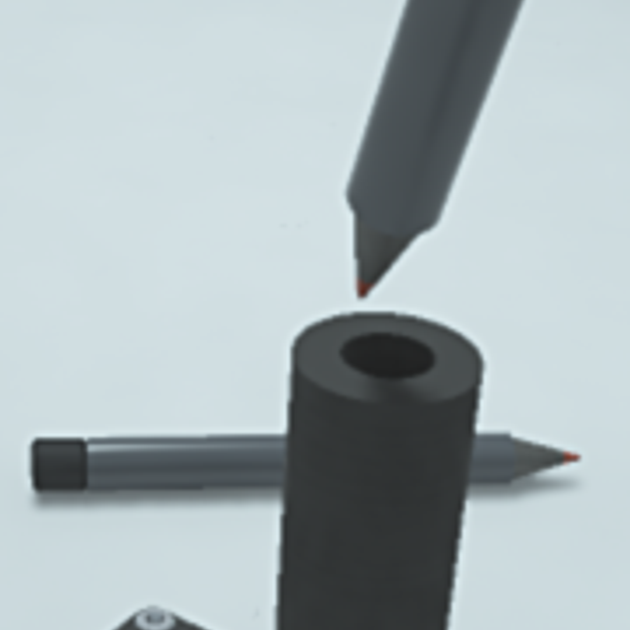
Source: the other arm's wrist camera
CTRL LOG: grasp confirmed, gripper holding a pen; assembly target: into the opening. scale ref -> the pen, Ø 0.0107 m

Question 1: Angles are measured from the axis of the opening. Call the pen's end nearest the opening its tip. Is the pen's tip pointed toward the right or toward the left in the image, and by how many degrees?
Toward the left, 10°

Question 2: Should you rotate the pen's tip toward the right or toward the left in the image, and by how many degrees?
Toward the right, 10°

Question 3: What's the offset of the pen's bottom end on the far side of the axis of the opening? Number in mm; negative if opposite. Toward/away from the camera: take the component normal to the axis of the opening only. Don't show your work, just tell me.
-0.3

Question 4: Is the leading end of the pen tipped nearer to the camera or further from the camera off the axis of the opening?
further

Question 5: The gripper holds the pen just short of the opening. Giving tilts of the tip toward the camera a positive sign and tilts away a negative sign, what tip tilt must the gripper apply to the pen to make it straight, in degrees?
+19°
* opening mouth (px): [388, 355]
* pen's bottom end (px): [361, 296]
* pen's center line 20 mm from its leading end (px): [405, 169]
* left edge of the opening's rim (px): [340, 350]
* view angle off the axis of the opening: 62°
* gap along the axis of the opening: 7.4 mm
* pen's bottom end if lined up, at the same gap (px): [394, 298]
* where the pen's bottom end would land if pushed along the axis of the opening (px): [355, 353]
